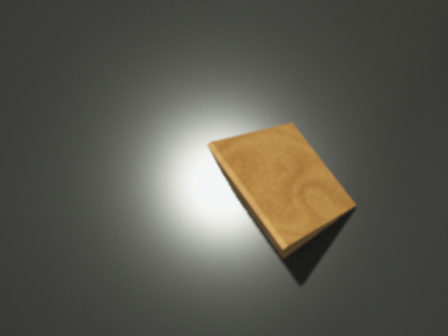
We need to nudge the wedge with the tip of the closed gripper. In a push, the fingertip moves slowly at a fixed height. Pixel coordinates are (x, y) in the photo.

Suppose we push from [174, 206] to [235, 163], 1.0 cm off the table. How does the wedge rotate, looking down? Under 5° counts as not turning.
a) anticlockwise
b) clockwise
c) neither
b
